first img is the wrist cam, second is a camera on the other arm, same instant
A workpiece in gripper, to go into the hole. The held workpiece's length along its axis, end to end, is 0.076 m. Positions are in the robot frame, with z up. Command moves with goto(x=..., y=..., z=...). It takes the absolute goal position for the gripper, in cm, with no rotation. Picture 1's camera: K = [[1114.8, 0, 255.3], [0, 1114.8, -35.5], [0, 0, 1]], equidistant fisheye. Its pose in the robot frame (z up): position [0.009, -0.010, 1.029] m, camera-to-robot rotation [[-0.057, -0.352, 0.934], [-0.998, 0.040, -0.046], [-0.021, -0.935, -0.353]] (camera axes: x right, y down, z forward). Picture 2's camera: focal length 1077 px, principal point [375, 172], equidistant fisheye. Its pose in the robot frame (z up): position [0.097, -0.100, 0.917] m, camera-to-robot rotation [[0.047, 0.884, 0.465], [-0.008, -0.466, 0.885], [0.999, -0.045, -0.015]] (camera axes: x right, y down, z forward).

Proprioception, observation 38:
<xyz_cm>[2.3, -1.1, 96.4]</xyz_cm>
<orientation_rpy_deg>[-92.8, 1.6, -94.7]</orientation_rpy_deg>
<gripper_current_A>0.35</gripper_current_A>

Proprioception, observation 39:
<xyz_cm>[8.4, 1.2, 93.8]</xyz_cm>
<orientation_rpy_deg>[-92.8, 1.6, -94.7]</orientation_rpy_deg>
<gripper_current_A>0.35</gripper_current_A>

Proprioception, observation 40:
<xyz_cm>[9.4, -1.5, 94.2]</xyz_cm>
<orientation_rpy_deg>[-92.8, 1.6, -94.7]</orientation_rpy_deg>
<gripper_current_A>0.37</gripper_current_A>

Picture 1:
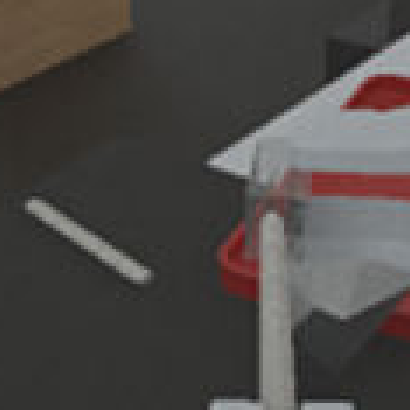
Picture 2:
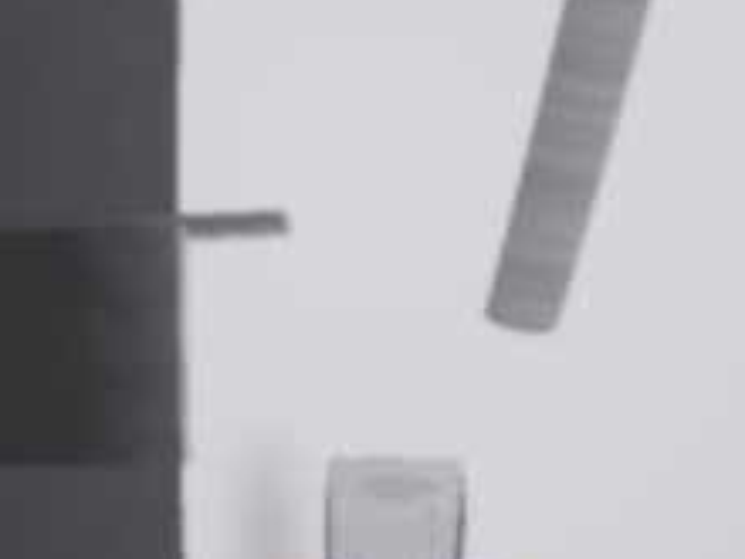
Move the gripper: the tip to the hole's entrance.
goto(x=11.3, y=-1.7, z=93.0)
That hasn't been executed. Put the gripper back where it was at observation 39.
goto(x=8.4, y=1.2, z=93.8)
